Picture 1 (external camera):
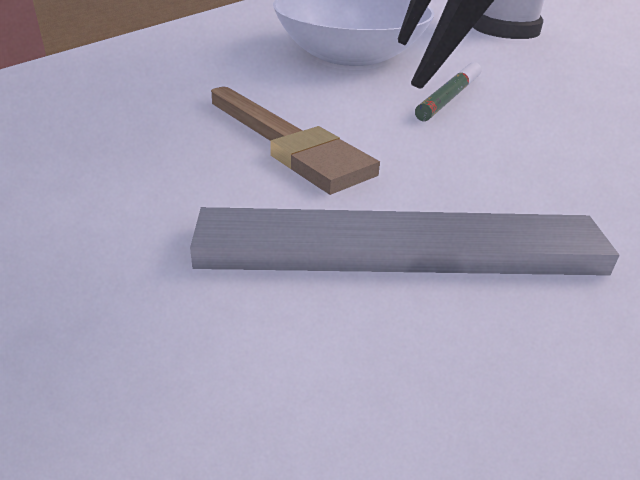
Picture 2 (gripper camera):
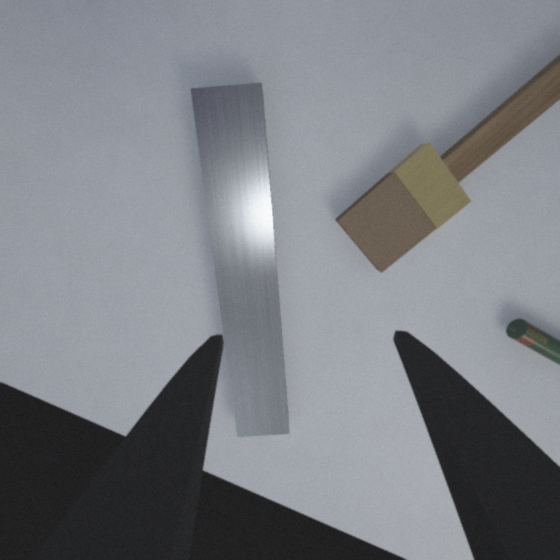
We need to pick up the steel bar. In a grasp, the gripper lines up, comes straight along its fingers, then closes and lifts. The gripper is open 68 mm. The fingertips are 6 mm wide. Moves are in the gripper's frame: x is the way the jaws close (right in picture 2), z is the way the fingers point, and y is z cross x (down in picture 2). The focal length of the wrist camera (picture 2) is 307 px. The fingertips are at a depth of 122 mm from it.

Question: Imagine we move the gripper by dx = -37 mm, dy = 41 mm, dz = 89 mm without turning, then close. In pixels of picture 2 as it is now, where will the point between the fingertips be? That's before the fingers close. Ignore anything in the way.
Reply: [243, 286]

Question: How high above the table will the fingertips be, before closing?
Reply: 5 mm

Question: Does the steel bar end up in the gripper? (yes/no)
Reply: yes

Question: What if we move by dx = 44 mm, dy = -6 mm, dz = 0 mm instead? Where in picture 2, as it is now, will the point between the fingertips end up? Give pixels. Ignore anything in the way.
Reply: [424, 322]

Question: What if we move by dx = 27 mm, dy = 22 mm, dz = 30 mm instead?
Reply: [354, 322]

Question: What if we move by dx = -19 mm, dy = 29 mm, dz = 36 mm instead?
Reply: [265, 327]

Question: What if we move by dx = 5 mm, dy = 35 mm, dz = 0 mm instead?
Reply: [316, 389]

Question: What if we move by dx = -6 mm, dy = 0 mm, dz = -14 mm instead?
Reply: [294, 364]

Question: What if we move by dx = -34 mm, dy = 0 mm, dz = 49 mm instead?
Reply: [235, 270]
